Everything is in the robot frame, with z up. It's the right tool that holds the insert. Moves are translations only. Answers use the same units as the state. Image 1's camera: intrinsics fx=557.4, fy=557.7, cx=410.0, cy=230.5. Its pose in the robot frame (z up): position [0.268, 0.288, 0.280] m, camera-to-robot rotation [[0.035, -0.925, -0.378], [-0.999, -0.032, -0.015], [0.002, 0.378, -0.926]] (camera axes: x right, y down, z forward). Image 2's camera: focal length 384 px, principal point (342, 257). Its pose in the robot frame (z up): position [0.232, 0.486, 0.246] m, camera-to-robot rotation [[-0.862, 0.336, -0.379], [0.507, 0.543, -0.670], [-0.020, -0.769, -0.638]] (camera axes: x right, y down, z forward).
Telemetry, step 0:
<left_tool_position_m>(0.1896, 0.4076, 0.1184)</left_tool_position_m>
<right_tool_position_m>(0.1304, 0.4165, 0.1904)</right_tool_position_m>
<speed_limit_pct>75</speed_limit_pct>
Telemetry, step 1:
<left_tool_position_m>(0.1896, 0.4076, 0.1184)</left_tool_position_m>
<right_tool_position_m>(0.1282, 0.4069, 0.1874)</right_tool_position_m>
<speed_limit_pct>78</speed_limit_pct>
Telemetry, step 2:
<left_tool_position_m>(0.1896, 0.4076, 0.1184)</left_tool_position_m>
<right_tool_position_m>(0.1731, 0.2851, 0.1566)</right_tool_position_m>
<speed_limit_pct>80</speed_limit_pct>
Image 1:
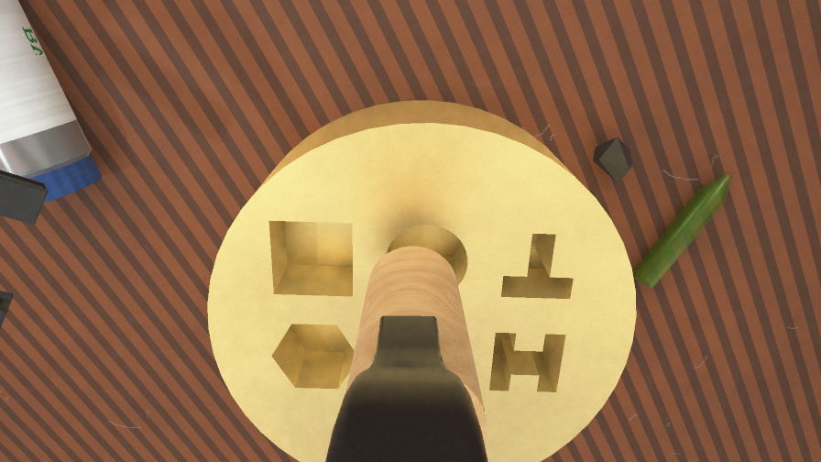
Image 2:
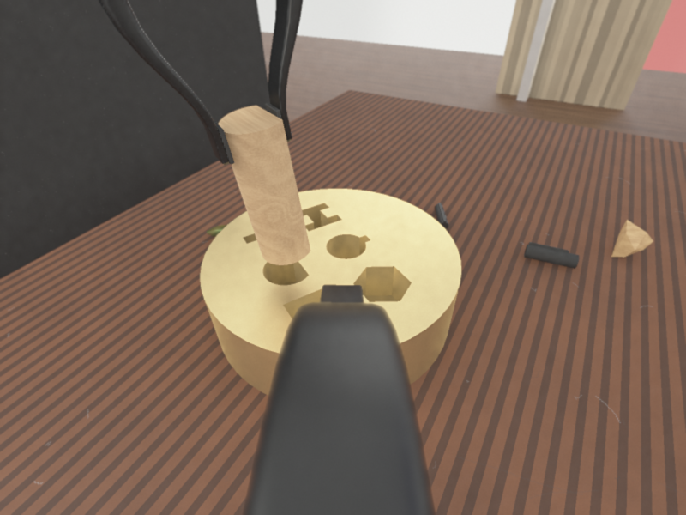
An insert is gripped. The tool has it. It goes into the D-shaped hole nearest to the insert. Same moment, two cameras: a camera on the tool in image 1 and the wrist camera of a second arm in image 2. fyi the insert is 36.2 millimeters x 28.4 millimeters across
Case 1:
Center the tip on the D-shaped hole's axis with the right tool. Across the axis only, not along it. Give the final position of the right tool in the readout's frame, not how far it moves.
(0.1730, 0.2789, 0.1566)
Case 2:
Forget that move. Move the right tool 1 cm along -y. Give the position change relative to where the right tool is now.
(0.0000, -0.0100, 0.0000)
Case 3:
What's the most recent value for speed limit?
80%
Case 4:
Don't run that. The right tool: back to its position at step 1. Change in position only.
(-0.0449, 0.1218, 0.0308)
